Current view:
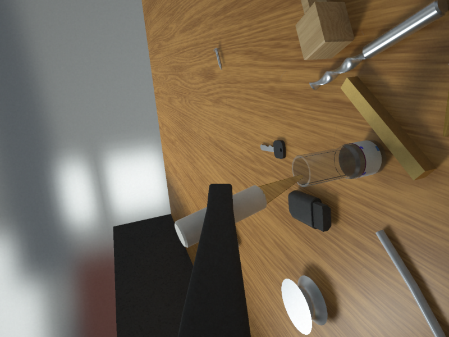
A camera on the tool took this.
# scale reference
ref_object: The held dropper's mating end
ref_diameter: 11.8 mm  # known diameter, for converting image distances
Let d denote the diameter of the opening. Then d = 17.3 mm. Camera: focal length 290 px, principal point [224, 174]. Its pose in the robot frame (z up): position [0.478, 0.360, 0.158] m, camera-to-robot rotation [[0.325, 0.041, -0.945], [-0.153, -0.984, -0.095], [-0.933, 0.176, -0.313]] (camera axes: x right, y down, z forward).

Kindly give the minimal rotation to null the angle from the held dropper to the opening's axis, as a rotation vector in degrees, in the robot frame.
[-11, -5, 0]

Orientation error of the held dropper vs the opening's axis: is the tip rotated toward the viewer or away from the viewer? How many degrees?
3° away

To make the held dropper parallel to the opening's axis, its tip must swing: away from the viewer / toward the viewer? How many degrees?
3° toward

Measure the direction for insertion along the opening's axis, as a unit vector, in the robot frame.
[0.00, 0.00, -1.00]

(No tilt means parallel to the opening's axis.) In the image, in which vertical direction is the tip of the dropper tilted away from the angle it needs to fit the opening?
Up

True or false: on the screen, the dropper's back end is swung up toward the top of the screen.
False

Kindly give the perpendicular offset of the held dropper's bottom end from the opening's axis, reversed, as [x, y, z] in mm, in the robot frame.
[-1.2, 3.0, 0.0]

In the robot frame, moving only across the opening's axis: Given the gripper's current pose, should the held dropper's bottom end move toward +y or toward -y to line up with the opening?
+y

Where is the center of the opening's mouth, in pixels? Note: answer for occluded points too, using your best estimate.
[300, 171]

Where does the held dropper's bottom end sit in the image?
[301, 176]

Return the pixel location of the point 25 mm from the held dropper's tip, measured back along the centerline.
[269, 191]

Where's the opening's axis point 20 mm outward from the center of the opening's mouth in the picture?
[272, 177]

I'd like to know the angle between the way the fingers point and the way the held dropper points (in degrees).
60

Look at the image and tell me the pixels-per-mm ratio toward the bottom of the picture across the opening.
1.6

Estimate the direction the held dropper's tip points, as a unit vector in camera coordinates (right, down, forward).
[0.85, -0.36, 0.37]

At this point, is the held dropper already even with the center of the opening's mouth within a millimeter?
Yes

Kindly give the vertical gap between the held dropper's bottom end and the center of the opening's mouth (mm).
0.4

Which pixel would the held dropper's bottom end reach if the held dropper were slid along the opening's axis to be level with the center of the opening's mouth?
[302, 176]
